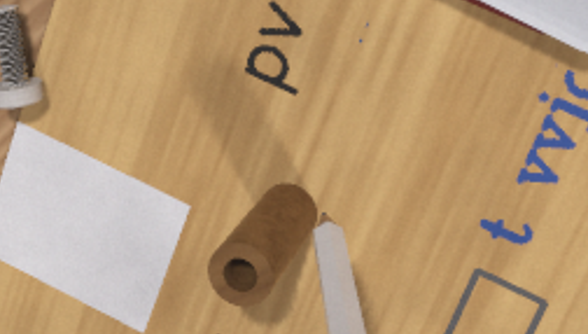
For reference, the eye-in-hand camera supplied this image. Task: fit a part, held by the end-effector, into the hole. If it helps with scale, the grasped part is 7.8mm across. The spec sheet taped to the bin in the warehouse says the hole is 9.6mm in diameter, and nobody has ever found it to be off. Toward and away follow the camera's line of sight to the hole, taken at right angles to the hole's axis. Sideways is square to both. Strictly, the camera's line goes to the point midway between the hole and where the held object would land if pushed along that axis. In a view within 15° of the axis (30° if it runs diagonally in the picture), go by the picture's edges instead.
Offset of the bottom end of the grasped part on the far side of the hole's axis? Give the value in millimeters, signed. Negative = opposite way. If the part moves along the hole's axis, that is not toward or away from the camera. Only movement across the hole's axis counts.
-33.8
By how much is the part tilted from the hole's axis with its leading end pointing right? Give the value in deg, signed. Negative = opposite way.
-18
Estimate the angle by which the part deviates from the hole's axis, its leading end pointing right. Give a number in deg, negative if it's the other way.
-18
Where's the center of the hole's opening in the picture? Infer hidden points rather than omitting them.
[240, 275]
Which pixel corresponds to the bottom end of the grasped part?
[323, 213]
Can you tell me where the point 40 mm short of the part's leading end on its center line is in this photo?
[339, 296]
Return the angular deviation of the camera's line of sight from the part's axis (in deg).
25°
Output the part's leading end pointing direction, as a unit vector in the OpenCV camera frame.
[-0.14, -0.21, 0.97]
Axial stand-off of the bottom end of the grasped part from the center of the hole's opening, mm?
7.9 mm
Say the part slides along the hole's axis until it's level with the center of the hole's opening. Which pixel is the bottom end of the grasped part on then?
[332, 200]
